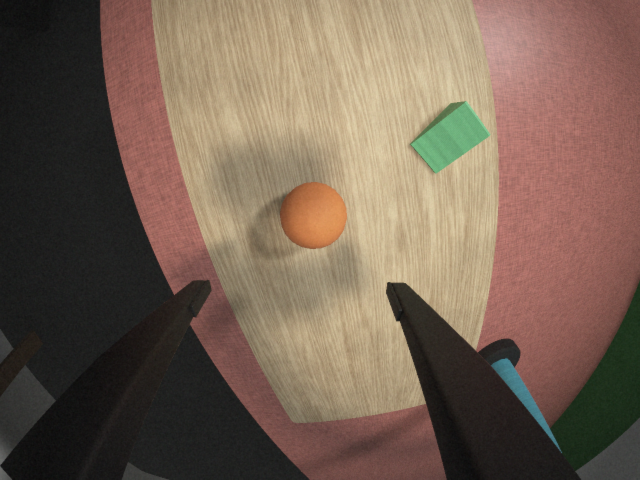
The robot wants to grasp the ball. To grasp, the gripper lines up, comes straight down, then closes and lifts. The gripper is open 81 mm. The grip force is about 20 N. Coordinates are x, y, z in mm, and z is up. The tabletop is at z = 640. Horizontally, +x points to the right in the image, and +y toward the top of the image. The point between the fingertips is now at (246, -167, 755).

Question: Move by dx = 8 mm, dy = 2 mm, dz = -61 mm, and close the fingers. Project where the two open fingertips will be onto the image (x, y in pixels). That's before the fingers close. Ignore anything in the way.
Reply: (253, 232) and (377, 233)

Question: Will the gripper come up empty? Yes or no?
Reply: Yes
